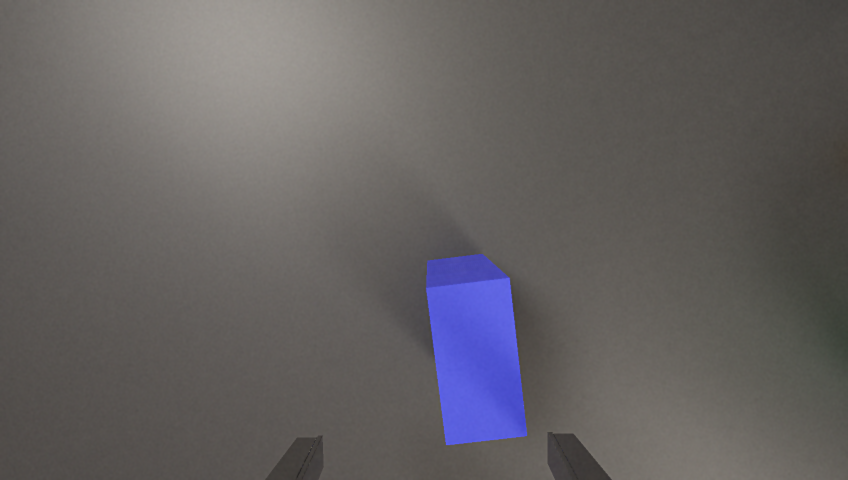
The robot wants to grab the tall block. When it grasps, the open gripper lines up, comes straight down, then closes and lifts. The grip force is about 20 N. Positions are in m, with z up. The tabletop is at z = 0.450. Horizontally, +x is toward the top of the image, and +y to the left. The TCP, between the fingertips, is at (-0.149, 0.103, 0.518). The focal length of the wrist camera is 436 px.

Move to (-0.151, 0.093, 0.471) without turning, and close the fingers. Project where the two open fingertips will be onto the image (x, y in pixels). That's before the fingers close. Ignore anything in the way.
(376, 388) and (539, 385)

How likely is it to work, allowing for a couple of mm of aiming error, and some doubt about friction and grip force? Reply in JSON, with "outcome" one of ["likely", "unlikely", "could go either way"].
{"outcome": "could go either way"}

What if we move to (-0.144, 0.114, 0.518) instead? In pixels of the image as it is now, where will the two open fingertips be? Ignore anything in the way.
(285, 434) and (509, 430)

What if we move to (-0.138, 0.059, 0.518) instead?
(476, 412) and (704, 408)

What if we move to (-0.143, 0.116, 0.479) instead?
(312, 375) and (483, 372)

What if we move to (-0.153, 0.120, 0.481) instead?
(302, 405) and (473, 402)

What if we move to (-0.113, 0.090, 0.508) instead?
(372, 318) and (583, 314)
